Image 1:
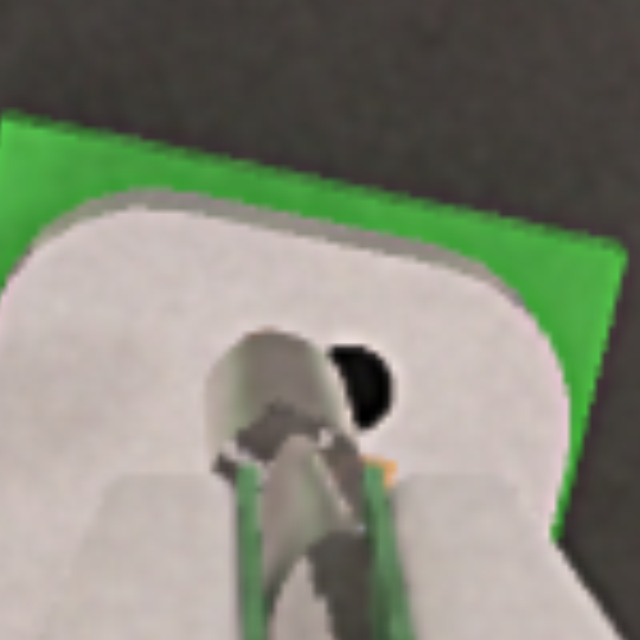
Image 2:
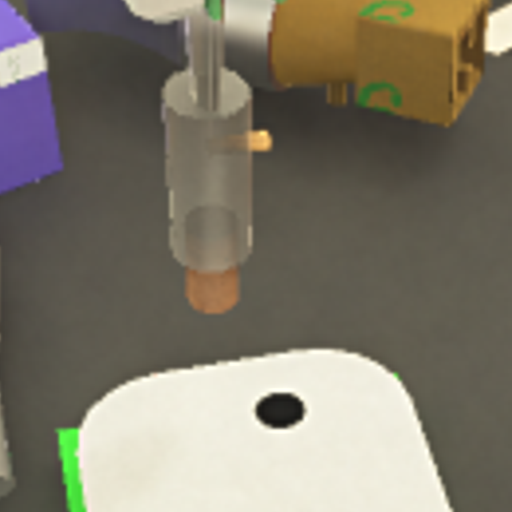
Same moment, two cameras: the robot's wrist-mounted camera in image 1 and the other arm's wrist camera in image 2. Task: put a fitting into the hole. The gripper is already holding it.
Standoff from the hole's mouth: 15.0 mm
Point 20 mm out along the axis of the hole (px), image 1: (364, 465)
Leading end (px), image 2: (213, 297)
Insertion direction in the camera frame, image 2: [0.03, 0.63, 0.78]
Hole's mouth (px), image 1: (349, 389)
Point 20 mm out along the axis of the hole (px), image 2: (274, 268)
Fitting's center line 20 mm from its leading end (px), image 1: (285, 466)
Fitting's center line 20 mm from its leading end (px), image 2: (207, 134)
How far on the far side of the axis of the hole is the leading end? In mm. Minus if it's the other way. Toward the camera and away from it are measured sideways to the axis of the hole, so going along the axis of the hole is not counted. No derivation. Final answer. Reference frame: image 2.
2.1
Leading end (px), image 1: (268, 373)
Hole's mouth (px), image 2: (280, 410)
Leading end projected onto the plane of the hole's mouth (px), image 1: (264, 323)
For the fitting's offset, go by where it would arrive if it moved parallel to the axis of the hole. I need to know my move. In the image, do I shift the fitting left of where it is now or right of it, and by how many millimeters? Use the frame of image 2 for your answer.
Right of it, 6.5 mm
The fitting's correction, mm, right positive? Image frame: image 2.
6.5 mm
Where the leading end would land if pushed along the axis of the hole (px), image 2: (221, 400)
